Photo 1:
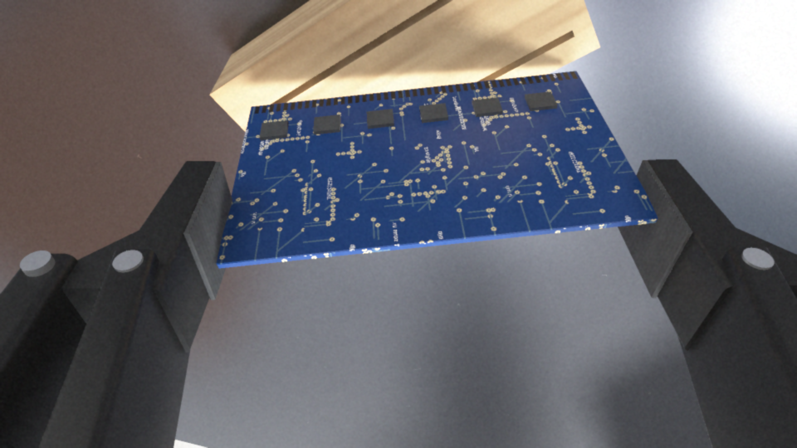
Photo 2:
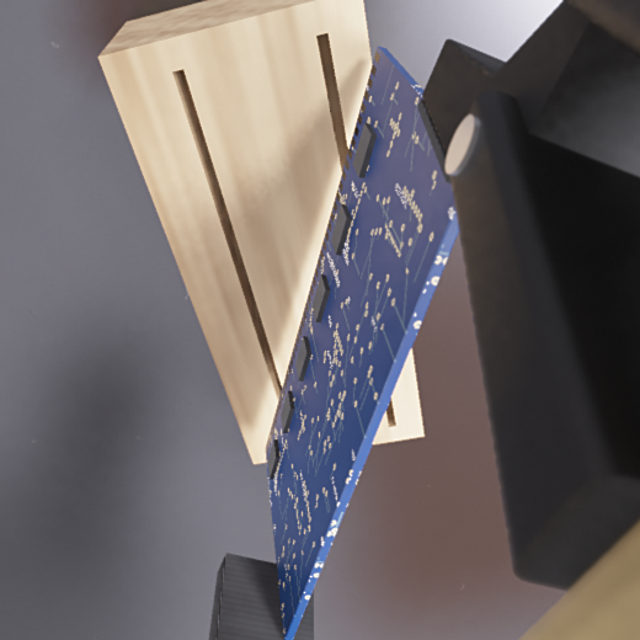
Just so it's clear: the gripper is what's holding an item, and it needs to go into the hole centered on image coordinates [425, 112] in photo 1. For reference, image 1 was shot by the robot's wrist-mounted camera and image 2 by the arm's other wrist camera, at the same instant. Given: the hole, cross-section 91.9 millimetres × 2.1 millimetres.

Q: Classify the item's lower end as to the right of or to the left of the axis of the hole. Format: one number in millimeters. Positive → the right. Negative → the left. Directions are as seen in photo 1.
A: -3.2
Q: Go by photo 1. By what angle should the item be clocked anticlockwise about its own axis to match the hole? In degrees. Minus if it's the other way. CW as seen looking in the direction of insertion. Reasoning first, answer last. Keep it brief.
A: Across its leading end, its midline runs from (259, 107) to (567, 73)
Matched to the hole, that would run from (292, 158) to (562, 6)
So it's rolled about 27° clockwise
Answer: +27
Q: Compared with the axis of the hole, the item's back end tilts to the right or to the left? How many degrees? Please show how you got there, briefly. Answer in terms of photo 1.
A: Leading end at (413, 90)
50 mm back along its center line: (433, 222)
If it were straight, that would be at (419, 208)
The difference has a component of 12.3 px to the right
At about 4.76 px/mm, that's 12.3 / 4.76 = 2.6 mm
Its back end leans asin(2.6 / 50) = 3° that way, so its leading end points to the left
Answer: Right, 3°
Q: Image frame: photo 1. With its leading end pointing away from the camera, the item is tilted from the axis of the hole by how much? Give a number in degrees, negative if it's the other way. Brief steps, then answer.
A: Leading end at (413, 90)
50 mm back along its center line: (433, 222)
If it were straight, that would be at (419, 208)
The difference has a component of 16.1 px further from the camera
At about 3.51 px/mm, that's 16.1 / 3.51 = 4.6 mm
Its back end leans asin(4.6 / 50) = 5° that way, so its leading end points nearer to the camera
Answer: -5
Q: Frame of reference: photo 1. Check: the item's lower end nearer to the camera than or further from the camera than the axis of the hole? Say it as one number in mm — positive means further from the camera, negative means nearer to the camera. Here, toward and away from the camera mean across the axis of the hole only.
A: -10.6
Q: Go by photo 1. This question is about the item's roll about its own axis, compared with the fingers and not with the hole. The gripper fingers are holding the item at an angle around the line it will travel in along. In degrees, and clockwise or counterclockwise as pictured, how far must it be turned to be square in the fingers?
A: 5 degrees, clockwise
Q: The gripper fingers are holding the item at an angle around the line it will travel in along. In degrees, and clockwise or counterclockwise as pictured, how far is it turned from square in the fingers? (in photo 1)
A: 5 degrees, counterclockwise
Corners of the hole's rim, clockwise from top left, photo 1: (308, 172), (565, 33), (568, 40), (312, 176)
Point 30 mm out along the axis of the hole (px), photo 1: (431, 172)
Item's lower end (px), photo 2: (313, 286)
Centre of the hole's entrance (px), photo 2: (364, 271)
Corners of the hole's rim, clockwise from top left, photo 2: (318, 47), (330, 44), (395, 421), (387, 422)
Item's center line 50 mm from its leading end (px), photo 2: (351, 441)
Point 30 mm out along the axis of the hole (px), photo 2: (376, 351)
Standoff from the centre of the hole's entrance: 5.6 mm
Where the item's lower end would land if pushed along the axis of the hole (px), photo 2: (313, 273)
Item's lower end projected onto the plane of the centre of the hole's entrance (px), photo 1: (412, 81)
